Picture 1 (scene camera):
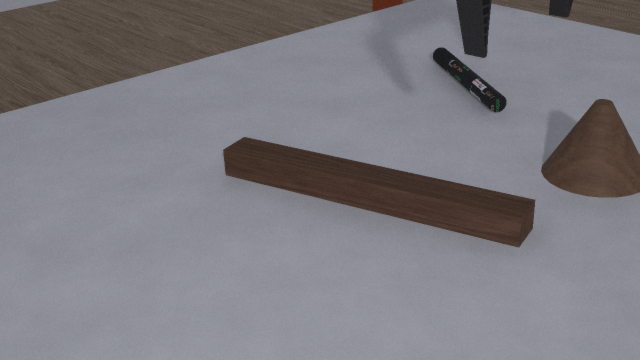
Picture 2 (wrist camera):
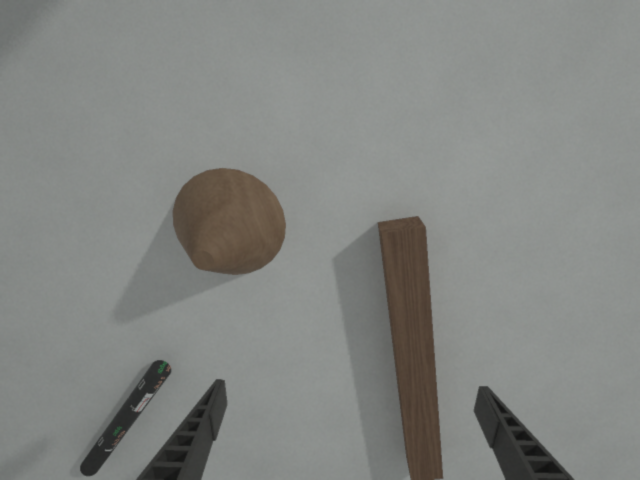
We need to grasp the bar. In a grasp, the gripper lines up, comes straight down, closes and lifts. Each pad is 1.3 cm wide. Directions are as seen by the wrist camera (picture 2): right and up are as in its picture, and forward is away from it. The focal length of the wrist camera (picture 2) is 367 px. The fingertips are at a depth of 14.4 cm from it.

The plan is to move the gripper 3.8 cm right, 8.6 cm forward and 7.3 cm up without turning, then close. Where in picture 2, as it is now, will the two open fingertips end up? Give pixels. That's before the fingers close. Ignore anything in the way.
(321, 220) and (477, 222)

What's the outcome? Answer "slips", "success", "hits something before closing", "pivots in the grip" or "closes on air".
success

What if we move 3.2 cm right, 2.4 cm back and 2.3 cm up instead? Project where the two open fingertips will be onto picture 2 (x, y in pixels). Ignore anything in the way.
(303, 352) and (603, 359)

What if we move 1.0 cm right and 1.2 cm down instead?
(250, 422) and (500, 429)

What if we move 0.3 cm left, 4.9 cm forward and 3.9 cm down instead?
(243, 427) and (429, 432)

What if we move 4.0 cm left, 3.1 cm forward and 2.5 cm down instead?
(160, 416) and (364, 422)

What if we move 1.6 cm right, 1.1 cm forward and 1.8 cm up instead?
(270, 339) and (501, 344)

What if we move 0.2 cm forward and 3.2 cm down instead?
(227, 469) and (473, 477)

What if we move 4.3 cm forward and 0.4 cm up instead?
(247, 350) and (440, 354)

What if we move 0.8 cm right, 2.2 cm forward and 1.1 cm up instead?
(256, 348) and (473, 353)
